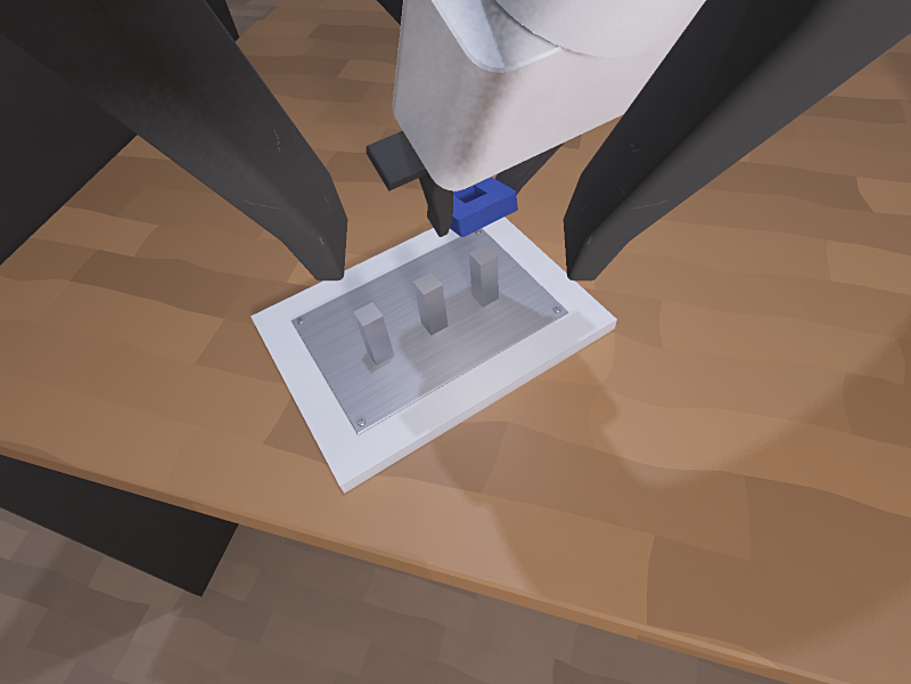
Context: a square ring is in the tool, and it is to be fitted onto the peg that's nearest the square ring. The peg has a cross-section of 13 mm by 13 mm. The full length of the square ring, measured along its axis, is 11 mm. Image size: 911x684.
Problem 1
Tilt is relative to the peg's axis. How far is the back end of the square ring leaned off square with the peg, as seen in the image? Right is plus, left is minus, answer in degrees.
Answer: -6°

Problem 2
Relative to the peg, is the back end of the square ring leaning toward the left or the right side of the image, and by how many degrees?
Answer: Toward the left side, 6 degrees

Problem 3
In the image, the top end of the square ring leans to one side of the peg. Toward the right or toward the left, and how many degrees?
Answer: Toward the left, 6°

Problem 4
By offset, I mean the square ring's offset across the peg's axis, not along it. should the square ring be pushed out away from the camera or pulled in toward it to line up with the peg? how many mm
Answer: pushed out away from the camera, 3.3 mm

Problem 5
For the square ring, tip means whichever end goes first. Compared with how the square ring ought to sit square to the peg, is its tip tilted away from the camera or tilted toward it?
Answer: Toward it

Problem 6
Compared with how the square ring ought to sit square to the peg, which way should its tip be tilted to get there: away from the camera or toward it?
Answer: Away from the camera

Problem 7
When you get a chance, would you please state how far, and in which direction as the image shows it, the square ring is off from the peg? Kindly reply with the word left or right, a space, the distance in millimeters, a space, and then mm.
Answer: left 5.0 mm

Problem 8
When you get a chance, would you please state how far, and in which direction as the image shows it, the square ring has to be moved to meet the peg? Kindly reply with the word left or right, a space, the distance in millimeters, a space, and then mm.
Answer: right 5.0 mm

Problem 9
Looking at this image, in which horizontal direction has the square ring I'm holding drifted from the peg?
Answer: To the left.
